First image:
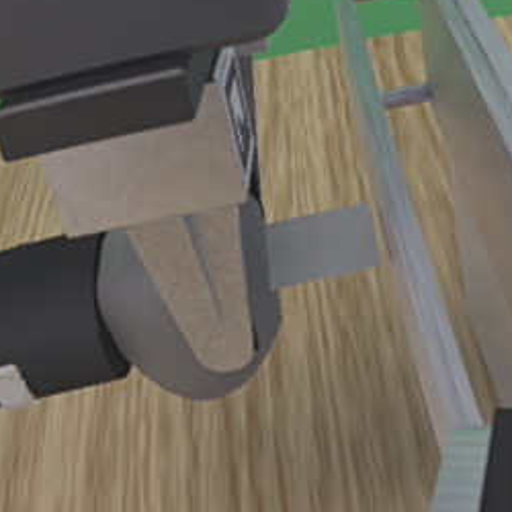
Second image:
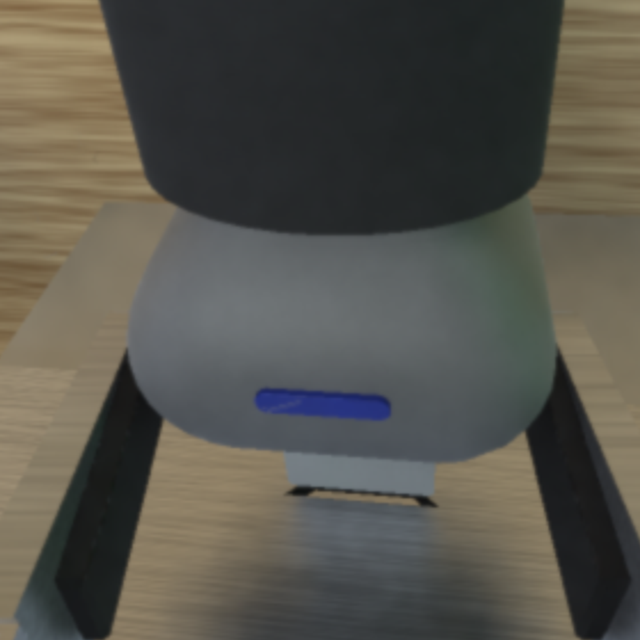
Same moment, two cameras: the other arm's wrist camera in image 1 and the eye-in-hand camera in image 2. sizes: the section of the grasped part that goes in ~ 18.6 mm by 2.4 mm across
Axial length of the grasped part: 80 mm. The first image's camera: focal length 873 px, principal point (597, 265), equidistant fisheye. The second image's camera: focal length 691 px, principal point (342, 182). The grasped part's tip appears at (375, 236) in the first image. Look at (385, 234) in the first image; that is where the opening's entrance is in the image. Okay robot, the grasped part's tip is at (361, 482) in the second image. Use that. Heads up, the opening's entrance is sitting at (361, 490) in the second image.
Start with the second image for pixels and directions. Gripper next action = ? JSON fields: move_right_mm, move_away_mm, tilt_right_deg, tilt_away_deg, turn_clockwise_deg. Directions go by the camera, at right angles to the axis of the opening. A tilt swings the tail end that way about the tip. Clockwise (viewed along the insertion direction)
{"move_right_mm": -0.1, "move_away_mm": -0.1, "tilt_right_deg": 0, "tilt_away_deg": 0, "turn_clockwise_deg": 0}
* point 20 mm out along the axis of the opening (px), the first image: (277, 258)
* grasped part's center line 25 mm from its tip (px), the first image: (241, 267)
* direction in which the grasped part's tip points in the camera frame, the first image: [0.94, -0.22, 0.26]
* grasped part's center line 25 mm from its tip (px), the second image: (352, 348)
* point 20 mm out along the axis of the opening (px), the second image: (354, 389)
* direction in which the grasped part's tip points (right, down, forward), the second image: [0.06, 0.82, 0.57]
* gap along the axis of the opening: 1.7 mm
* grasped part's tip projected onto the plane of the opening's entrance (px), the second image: (361, 489)
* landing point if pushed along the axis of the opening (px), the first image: (385, 234)
